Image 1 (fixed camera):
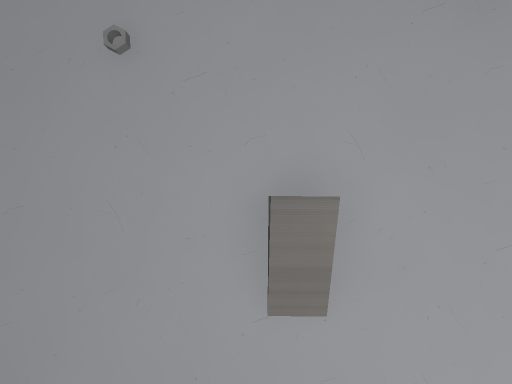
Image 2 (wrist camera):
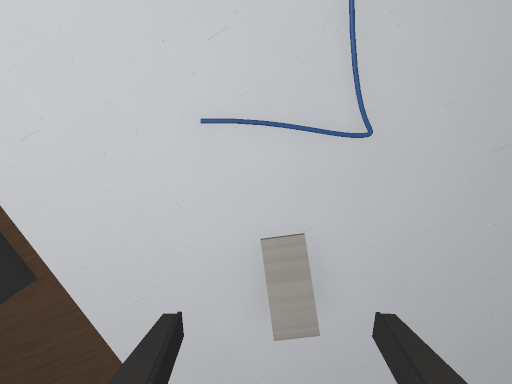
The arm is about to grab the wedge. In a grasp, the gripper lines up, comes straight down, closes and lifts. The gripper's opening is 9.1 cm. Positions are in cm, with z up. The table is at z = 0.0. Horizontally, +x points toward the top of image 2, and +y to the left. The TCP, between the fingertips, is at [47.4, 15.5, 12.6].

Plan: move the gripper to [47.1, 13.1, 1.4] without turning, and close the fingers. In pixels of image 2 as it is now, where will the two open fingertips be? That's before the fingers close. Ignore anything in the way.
[244, 232] and [344, 232]

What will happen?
The fingers miss it, and close on air.
